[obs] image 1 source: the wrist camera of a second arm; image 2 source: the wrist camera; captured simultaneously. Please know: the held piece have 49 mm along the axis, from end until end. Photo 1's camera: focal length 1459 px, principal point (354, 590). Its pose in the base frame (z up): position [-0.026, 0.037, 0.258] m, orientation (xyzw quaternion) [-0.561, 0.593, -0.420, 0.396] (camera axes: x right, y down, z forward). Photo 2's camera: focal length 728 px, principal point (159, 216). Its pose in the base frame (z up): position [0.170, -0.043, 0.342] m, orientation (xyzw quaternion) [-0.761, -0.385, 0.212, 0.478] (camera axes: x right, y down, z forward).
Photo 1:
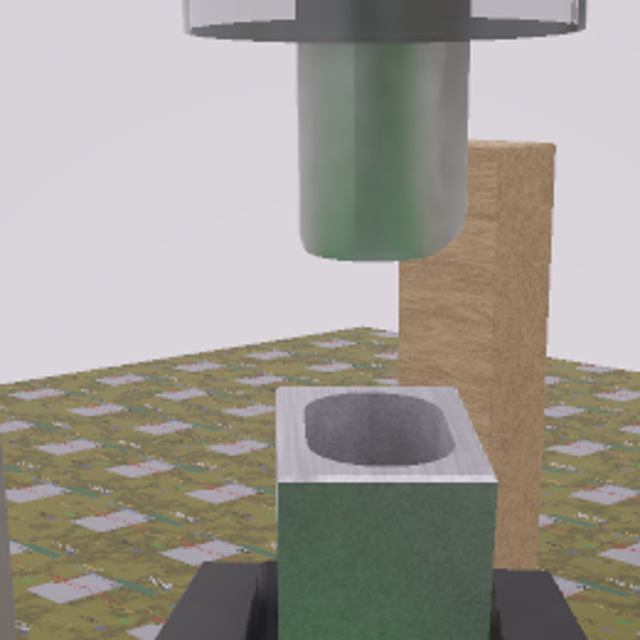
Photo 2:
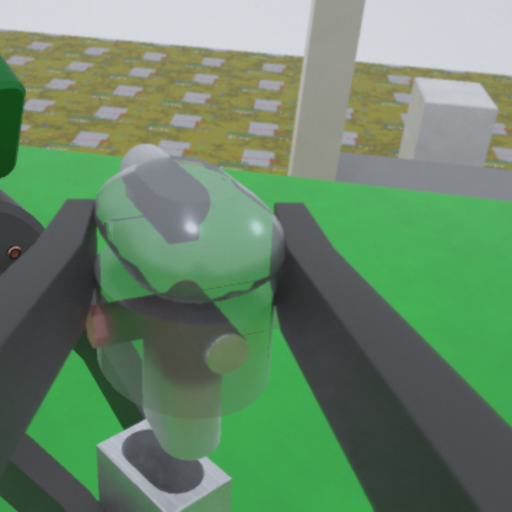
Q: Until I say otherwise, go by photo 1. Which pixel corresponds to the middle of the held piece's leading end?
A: (385, 238)

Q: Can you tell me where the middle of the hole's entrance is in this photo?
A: (376, 426)

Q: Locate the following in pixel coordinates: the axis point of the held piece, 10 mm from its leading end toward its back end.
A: (386, 107)

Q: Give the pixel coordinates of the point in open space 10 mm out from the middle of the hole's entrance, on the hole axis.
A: (380, 300)

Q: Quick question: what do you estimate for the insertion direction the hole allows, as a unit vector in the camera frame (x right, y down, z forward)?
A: [-0.02, 0.92, 0.40]

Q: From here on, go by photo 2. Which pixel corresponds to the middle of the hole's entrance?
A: (162, 459)

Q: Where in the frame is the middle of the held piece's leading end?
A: (180, 425)

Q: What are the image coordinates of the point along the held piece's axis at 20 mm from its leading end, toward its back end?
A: (182, 334)

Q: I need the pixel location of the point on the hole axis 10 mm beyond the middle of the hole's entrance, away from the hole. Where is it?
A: (161, 420)

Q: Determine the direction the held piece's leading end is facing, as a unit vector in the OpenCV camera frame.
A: [0.00, 0.92, 0.39]

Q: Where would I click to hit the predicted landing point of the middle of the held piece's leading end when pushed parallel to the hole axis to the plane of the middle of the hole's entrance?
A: (179, 481)

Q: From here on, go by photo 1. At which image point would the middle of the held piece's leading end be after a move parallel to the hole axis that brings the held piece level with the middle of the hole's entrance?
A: (381, 403)

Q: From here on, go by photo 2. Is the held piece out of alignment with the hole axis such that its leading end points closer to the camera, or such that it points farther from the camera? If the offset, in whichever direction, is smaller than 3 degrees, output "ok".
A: ok

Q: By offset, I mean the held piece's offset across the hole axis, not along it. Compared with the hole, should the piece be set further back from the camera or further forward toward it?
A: Further back

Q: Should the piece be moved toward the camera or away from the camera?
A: away from the camera

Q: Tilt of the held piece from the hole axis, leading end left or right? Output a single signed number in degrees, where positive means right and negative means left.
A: -1

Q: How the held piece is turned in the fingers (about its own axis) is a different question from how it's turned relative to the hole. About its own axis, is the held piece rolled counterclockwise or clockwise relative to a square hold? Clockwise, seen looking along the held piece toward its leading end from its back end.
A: Counterclockwise

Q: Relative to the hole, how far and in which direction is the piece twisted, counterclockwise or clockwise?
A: It's twisted 18° clockwise.

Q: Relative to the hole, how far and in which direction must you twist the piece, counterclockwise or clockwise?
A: Twist it 18° counterclockwise.

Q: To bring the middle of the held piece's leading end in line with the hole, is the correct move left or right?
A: Left

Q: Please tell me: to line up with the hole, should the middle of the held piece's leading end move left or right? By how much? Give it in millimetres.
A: 4 mm left

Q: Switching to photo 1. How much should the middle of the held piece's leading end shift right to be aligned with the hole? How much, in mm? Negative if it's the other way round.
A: 0

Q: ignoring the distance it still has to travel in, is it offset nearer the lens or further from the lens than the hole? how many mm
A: further from the lens, 7 mm
